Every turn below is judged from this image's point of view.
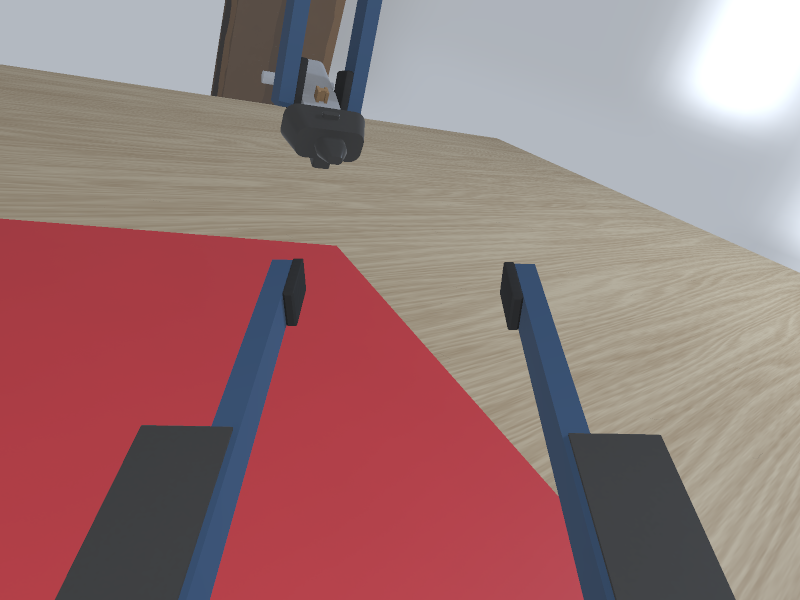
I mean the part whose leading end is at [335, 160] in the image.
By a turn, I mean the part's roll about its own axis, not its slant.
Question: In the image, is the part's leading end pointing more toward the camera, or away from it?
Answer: Toward

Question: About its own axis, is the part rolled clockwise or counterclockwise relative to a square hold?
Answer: Counterclockwise
